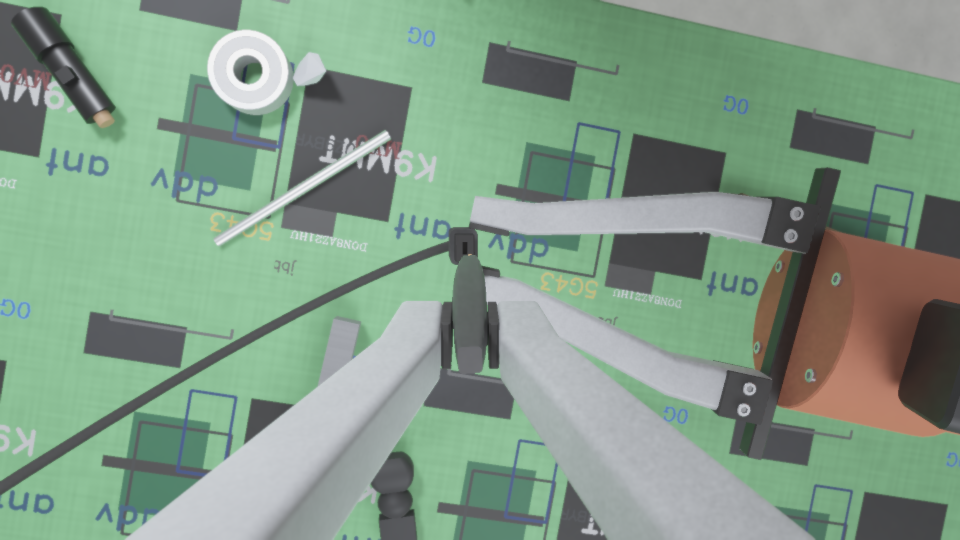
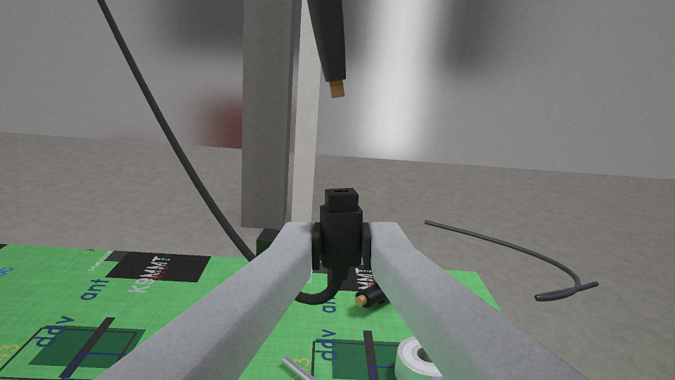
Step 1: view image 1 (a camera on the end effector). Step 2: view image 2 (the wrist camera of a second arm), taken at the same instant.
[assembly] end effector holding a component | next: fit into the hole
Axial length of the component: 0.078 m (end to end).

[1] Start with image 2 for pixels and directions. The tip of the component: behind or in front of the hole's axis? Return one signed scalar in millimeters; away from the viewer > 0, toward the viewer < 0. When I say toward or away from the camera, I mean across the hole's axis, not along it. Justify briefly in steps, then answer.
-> Tip at [338, 97], hole at [341, 191]
Gap along the axis ≈ 28.8 mm
Pushed straight in, it lands at [336, 191]
Its miss has a component of 0.2 px toward the viewer
Scale that way ≈ 0.98 px/mm
Offset = 0.2 / 0.98 = 0.2 mm
=> -0.2

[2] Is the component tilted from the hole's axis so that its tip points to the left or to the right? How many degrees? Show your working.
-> Tip at [338, 97]
20 mm back along its center line: [327, 25]
If it were straight, that would be at [339, 24]
The difference has a component of 11.2 px to the left
At about 3.58 px/mm, that's 11.2 / 3.58 = 3.1 mm
Its back end leans asin(3.1 / 20) = 9° that way, so its tip points to the right
=> right, 9°
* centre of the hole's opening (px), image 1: [464, 248]
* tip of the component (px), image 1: [469, 260]
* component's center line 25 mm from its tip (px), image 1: [470, 282]
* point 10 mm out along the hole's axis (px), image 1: [466, 250]
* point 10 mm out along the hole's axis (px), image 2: [342, 159]
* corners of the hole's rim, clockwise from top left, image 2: [334, 190], [347, 190], [348, 191], [335, 192]
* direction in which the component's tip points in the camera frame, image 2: [0.14, 0.95, 0.28]
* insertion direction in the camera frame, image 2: [-0.02, 0.95, 0.31]
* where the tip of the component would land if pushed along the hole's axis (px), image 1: [464, 252]
